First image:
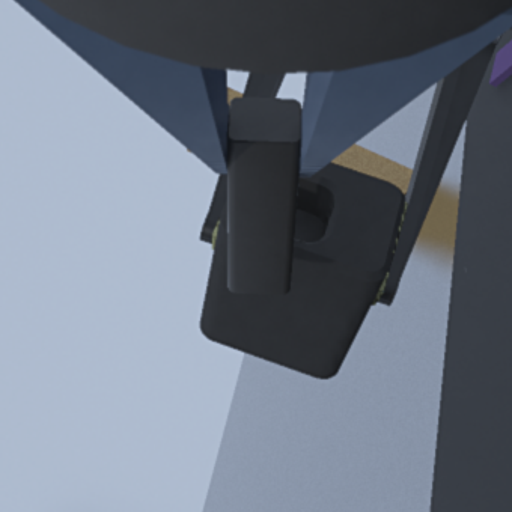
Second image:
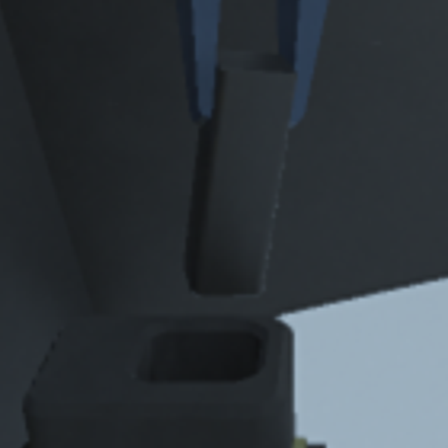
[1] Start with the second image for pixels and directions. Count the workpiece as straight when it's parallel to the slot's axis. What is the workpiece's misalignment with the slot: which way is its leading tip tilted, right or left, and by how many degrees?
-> Left, 9 degrees
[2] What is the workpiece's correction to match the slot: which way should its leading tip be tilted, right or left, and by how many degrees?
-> Right, 9 degrees
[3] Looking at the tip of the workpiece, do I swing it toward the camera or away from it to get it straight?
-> Toward
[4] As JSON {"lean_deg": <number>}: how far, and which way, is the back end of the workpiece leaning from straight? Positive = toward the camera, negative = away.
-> {"lean_deg": 4}
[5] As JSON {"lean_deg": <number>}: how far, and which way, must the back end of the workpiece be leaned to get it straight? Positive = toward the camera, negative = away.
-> {"lean_deg": -4}
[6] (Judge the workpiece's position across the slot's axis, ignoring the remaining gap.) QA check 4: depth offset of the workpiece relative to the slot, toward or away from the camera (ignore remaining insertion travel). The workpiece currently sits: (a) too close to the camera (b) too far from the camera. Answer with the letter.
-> b
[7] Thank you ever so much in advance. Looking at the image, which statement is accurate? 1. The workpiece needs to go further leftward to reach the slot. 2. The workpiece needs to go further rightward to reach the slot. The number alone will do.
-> 1
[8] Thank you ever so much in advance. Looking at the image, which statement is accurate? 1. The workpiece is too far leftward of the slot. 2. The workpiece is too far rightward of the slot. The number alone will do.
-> 2
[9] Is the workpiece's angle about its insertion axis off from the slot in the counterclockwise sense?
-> Yes.
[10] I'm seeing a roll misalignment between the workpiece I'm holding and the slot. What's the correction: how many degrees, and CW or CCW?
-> 15° CW
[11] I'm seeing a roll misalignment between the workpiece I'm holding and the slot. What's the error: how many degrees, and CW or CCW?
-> 15° CCW
